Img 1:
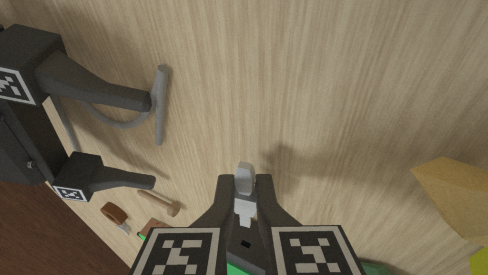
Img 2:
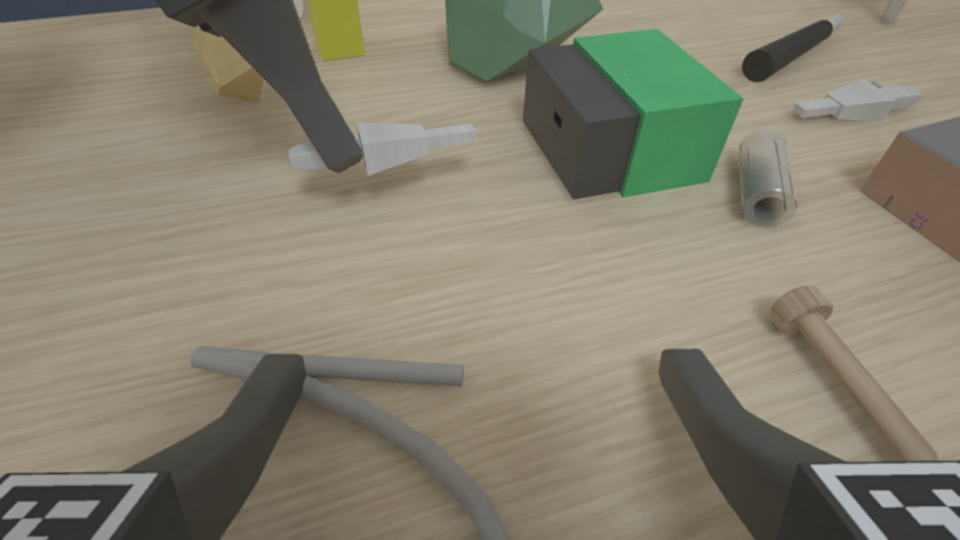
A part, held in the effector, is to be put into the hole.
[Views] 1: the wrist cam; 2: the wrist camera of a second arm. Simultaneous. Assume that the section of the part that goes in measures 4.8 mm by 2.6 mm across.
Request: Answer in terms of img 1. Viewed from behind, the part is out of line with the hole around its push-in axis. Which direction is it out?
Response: Counterclockwise
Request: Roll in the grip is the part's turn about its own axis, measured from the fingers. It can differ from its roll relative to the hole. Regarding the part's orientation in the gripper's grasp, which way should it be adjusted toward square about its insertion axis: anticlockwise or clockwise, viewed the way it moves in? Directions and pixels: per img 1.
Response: Anticlockwise
